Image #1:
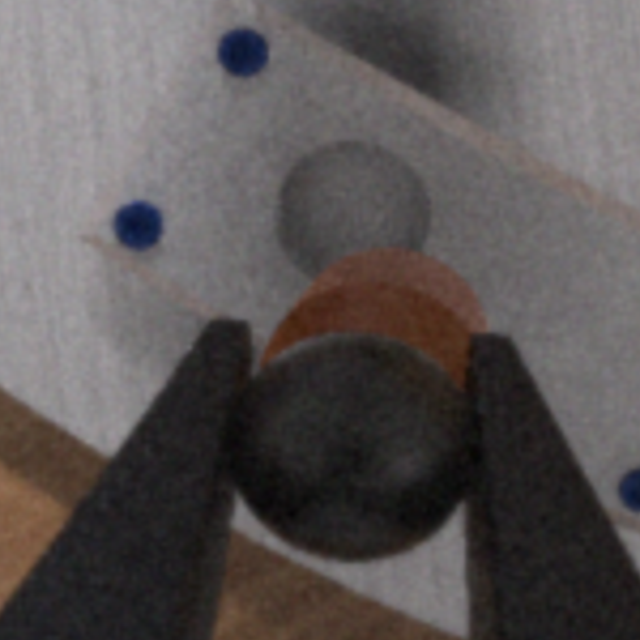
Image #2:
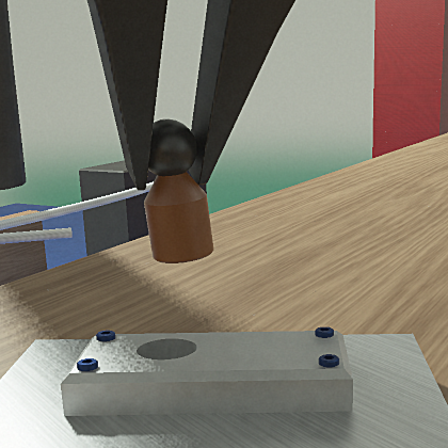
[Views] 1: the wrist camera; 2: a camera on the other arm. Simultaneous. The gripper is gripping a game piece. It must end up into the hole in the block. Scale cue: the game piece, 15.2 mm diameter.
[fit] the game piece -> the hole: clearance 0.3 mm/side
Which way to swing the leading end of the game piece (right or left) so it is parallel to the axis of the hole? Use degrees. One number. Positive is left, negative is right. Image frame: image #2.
5

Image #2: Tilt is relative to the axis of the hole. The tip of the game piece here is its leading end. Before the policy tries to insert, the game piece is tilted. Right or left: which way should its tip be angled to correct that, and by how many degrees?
Left, 5 degrees

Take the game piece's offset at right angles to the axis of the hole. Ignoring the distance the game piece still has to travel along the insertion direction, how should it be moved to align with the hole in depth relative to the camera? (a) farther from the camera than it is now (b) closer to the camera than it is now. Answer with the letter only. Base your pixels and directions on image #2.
a

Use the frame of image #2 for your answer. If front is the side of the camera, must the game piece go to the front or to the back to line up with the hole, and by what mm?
To the back, 4.7 mm.
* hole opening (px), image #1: [352, 216]
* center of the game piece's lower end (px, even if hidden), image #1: [390, 338]
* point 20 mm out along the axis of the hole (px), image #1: [346, 247]
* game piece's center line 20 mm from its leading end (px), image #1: [364, 415]
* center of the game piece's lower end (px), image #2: [183, 254]
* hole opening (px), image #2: [166, 348]
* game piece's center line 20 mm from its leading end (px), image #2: [171, 174]
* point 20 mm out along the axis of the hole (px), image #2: [162, 275]
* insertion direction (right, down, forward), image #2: [0.01, 0.95, 0.30]
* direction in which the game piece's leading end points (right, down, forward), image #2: [0.09, 0.93, 0.35]
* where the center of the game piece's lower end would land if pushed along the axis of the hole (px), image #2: [189, 353]
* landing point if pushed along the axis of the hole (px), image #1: [387, 277]
